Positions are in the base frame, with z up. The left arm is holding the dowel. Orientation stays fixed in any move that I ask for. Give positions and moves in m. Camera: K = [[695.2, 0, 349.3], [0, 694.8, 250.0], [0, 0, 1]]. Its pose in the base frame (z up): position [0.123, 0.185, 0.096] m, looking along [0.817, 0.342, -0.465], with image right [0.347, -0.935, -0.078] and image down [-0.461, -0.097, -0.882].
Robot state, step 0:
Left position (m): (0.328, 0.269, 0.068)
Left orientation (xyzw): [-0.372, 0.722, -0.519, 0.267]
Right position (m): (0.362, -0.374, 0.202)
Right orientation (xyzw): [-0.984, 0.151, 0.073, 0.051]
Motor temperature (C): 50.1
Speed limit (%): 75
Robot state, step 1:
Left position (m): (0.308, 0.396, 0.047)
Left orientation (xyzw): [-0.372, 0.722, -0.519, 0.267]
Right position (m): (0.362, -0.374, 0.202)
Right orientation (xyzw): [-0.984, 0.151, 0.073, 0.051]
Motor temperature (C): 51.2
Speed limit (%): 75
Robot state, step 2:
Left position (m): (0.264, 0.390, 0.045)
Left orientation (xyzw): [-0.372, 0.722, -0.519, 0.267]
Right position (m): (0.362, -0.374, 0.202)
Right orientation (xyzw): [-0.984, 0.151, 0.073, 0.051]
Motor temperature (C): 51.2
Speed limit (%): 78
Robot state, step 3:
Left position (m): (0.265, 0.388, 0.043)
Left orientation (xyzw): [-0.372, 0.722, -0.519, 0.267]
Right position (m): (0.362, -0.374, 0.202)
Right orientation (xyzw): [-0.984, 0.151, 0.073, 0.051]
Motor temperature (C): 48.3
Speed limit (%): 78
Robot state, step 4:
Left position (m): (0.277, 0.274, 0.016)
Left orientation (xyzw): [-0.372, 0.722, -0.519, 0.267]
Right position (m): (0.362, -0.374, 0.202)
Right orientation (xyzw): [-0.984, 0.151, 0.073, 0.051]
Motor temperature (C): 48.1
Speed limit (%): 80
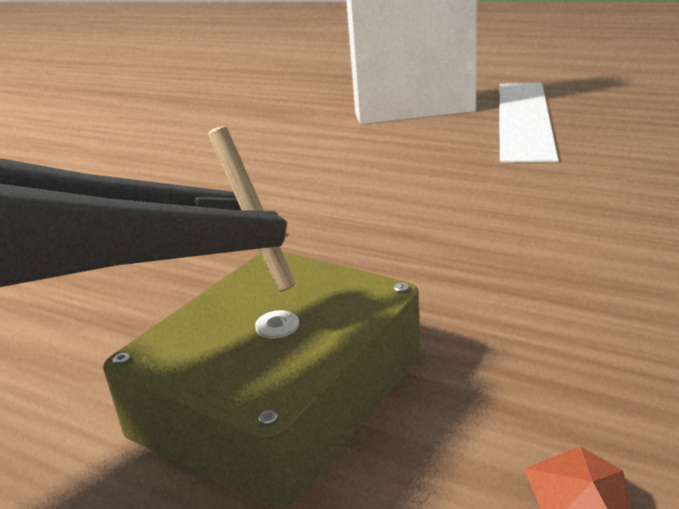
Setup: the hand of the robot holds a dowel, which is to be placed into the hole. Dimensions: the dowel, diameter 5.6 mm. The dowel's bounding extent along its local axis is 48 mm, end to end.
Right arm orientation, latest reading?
[-0.984, 0.151, 0.073, 0.051]

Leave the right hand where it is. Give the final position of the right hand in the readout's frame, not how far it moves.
(0.362, -0.374, 0.202)
